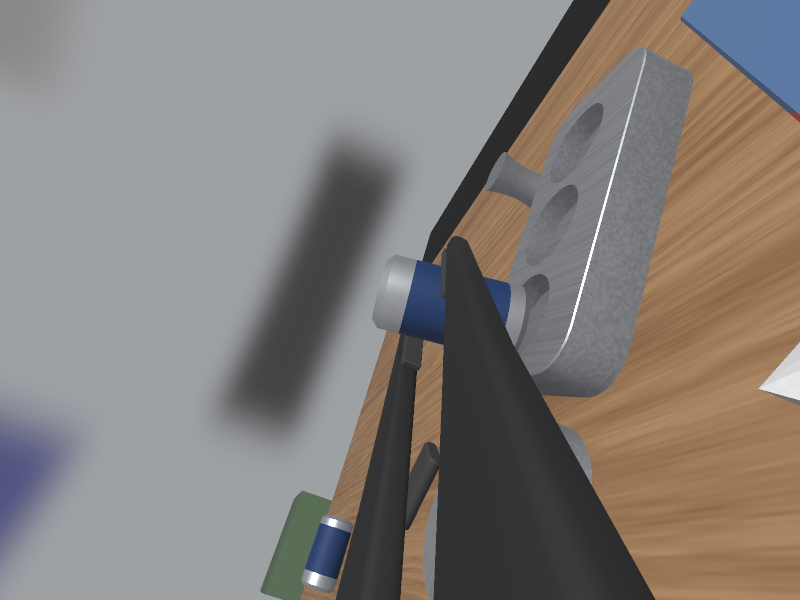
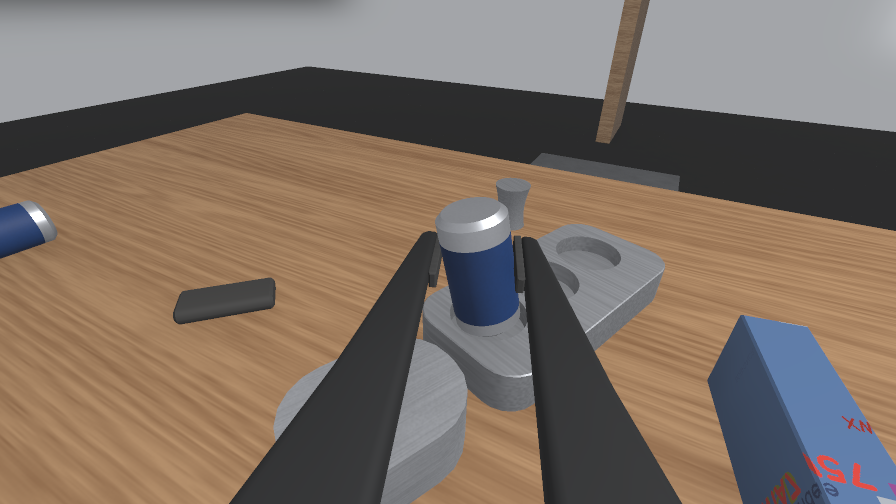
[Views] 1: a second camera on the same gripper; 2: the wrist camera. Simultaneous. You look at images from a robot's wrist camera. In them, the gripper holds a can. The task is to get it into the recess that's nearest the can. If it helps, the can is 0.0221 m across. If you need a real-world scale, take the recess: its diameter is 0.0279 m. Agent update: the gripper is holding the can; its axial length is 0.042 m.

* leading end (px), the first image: [518, 324]
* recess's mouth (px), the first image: [522, 316]
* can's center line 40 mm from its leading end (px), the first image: [385, 291]
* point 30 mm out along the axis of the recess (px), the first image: [432, 277]
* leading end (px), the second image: [488, 318]
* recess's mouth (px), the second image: [488, 313]
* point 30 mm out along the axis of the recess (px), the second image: [494, 241]
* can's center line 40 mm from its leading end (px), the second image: [471, 214]
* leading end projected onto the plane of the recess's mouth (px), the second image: [488, 323]
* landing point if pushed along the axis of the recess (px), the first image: [524, 327]
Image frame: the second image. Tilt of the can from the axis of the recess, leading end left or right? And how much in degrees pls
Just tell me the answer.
right, 11.3 deg
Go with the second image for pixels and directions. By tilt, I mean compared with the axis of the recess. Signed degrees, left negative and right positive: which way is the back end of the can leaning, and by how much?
-11.3°
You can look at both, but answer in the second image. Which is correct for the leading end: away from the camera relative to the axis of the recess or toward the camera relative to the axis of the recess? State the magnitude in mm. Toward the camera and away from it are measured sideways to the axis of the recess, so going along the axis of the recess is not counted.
toward, 5.4 mm
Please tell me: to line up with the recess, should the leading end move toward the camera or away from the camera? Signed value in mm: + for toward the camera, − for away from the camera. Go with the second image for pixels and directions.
-5.4
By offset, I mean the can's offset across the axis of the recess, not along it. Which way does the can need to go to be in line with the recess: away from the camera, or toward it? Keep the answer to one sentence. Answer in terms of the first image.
It needs to go away from the camera.
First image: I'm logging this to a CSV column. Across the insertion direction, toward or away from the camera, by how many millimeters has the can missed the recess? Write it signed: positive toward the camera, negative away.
4.7
